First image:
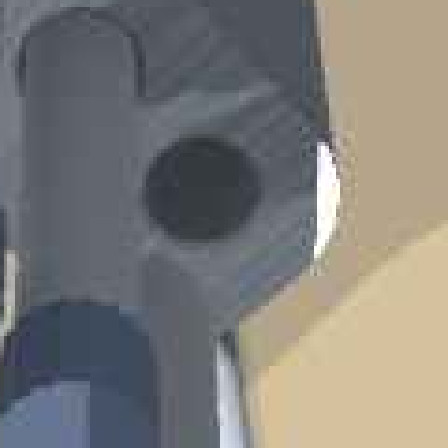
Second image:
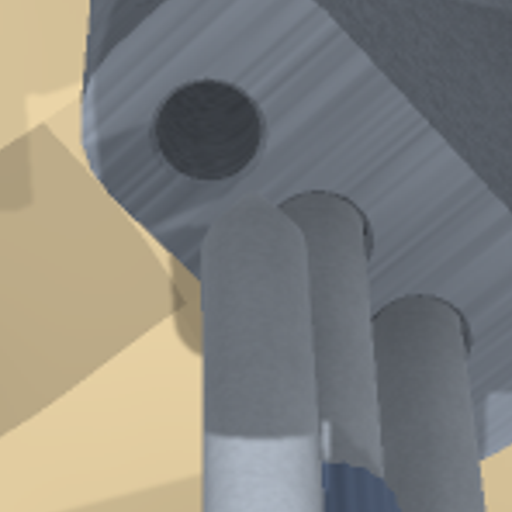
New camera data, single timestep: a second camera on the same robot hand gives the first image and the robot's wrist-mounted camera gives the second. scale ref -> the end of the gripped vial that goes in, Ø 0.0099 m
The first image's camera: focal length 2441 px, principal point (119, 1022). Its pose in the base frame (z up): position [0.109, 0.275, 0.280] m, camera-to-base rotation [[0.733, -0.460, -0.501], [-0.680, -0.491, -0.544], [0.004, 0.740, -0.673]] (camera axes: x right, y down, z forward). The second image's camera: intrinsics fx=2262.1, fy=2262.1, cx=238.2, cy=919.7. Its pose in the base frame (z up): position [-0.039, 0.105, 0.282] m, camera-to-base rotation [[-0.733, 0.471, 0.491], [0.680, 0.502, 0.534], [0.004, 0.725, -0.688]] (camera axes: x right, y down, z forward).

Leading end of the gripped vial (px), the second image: (252, 203)
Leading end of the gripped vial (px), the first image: (157, 264)
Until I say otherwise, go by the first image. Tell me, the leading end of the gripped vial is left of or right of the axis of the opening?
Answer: Left
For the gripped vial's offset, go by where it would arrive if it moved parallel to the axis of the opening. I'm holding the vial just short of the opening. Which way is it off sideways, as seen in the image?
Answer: Left.
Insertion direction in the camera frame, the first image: [0.00, -0.74, 0.67]
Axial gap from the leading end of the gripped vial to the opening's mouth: 1.3 cm
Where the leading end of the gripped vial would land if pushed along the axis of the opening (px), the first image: (155, 191)
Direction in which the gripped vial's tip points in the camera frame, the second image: [-0.01, -0.74, 0.67]
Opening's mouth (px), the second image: (208, 135)
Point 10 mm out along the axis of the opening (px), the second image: (208, 185)
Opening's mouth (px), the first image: (201, 195)
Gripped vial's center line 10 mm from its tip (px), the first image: (157, 323)
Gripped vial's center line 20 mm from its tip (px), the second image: (256, 322)
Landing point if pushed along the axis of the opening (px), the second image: (251, 138)
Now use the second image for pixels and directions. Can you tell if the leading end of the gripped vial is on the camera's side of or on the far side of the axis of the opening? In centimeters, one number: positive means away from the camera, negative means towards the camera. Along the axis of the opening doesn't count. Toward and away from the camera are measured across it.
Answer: 0.0
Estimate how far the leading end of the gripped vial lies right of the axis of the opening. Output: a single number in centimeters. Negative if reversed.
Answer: +0.4
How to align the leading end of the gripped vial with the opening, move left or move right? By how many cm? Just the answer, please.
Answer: 0.4 cm left
